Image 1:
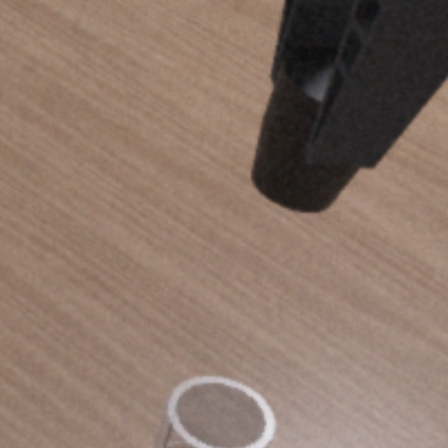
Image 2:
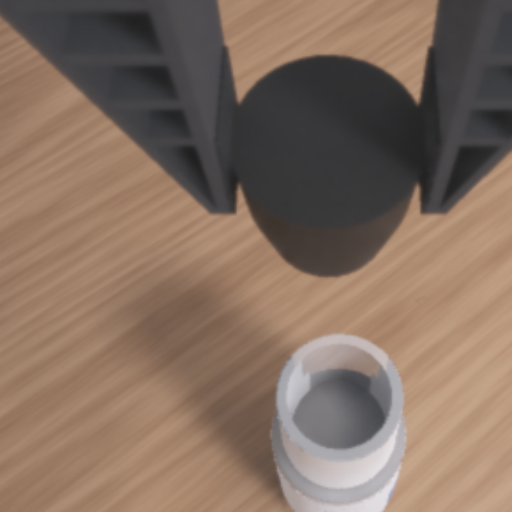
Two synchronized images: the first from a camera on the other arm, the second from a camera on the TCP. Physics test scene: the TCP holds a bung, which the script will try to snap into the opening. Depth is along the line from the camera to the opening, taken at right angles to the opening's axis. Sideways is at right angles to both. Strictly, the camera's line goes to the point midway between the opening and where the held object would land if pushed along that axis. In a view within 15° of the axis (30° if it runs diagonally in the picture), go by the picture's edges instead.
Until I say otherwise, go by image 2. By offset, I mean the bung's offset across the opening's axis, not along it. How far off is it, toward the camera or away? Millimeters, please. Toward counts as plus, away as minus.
-4 mm
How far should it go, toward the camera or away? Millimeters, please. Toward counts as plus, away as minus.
+4 mm
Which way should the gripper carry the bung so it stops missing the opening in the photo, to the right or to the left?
It should carry it to the right.
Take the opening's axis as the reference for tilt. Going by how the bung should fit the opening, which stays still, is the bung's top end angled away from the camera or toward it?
The top end is angled 6 degrees toward the camera.
